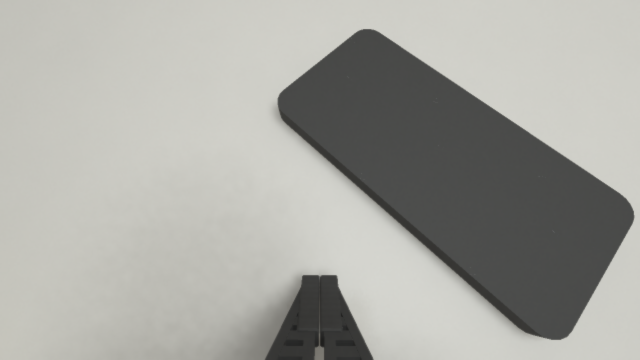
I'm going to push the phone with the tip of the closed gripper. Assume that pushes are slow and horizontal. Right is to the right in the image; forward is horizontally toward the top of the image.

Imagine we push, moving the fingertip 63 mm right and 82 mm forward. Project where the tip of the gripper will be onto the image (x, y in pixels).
[441, 112]

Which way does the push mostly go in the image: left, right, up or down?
up

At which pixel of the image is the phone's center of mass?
[436, 154]

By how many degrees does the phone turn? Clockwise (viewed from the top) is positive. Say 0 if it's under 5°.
23
